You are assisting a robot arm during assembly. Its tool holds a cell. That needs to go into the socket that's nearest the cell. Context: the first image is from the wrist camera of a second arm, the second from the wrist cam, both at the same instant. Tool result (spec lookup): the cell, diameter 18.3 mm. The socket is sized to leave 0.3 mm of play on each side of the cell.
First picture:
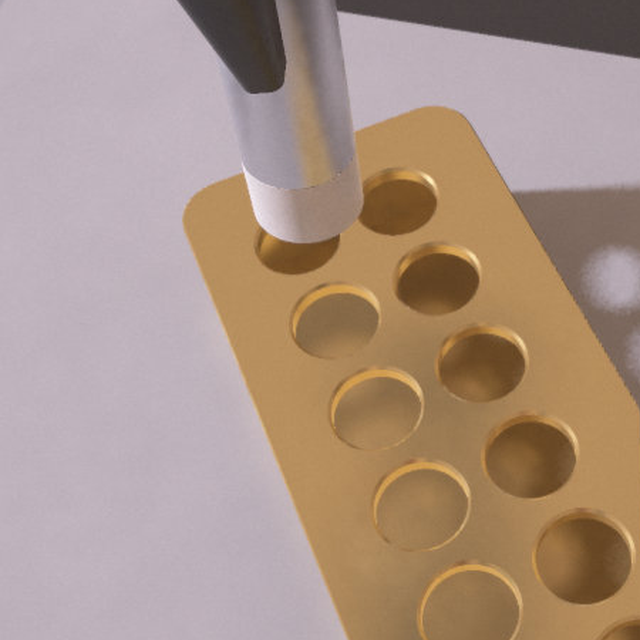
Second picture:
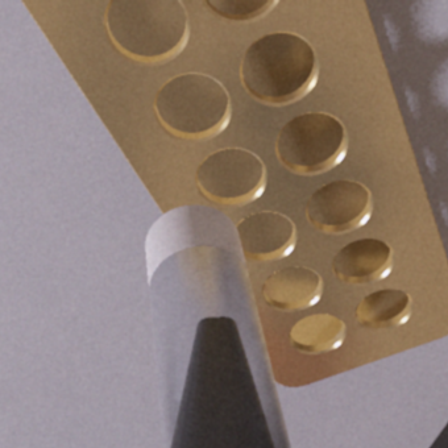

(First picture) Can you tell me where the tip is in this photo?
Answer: (309, 203)
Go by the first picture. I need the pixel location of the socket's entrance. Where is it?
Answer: (375, 407)
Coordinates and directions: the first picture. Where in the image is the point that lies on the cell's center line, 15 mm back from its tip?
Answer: (296, 140)
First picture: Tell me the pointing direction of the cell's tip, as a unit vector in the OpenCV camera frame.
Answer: [-0.04, 0.60, 0.80]
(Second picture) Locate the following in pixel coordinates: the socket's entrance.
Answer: (192, 109)
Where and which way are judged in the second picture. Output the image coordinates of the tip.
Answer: (192, 243)
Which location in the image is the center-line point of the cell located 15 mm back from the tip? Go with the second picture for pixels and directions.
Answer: (200, 292)
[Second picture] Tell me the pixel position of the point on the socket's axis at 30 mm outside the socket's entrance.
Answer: (199, 176)
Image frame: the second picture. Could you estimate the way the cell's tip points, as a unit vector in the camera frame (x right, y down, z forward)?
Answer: [-0.16, -0.65, 0.74]
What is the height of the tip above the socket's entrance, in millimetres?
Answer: 62
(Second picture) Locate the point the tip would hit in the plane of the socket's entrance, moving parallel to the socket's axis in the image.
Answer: (180, 86)
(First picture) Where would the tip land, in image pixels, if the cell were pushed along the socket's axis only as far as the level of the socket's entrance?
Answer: (363, 380)
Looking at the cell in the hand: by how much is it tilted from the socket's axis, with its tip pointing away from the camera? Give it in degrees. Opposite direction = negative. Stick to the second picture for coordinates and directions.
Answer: 4
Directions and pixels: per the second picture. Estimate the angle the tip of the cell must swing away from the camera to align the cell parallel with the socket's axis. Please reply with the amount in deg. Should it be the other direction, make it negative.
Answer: -4
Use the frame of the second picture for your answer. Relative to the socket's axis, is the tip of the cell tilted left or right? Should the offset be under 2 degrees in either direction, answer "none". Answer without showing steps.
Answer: Left
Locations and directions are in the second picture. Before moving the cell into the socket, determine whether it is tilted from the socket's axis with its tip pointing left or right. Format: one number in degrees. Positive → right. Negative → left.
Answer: -3
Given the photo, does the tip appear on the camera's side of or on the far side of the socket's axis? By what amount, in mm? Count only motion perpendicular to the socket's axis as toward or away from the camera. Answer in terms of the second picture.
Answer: 7 mm to the camera's side
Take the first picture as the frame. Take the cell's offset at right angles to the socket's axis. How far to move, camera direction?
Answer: 7 mm toward the camera.
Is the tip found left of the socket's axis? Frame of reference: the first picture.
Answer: Yes
